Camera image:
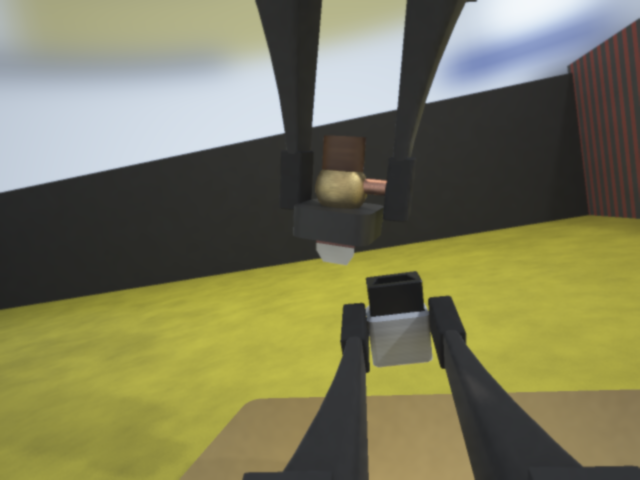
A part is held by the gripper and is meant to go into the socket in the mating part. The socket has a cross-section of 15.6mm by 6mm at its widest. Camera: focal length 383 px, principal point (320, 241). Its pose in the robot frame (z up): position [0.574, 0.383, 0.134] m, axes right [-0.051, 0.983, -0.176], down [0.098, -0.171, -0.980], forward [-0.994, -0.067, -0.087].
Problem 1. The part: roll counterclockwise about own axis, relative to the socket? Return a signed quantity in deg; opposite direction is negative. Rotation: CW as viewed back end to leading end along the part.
-20
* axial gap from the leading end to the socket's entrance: 6.9 mm
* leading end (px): (336, 262)

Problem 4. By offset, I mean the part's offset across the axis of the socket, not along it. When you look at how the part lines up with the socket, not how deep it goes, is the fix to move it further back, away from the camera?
No

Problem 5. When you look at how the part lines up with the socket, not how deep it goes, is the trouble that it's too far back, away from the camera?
Yes

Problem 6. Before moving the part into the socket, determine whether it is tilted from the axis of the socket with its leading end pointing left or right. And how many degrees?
left, 12°

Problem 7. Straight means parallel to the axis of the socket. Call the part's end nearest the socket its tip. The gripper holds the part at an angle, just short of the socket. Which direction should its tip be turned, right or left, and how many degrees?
Right, 12 degrees

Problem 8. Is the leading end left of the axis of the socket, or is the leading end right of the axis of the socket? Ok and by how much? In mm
left, 20.5 mm

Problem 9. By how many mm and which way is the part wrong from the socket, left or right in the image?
20.5 mm left

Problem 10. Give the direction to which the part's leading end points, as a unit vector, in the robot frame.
[-0.15, -0.23, -0.96]
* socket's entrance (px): (392, 278)

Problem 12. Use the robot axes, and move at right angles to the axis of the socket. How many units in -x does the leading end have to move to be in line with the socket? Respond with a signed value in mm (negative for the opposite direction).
-7.3
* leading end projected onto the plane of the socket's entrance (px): (338, 278)
